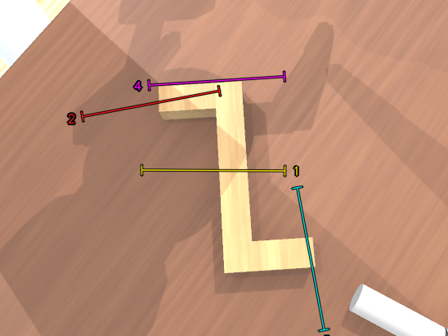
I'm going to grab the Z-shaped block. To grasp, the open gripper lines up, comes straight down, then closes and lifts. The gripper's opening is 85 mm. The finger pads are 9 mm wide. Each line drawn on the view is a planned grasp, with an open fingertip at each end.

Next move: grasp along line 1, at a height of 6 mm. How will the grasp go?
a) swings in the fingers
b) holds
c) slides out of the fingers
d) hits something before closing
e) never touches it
b
